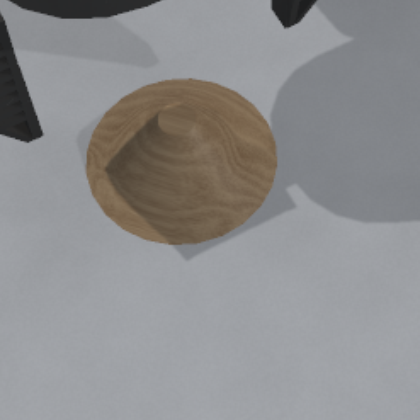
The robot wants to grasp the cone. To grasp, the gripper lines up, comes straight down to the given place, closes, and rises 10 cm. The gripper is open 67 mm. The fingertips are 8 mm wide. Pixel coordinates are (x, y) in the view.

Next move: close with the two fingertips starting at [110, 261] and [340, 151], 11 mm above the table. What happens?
The fingers miss it, and close on air.
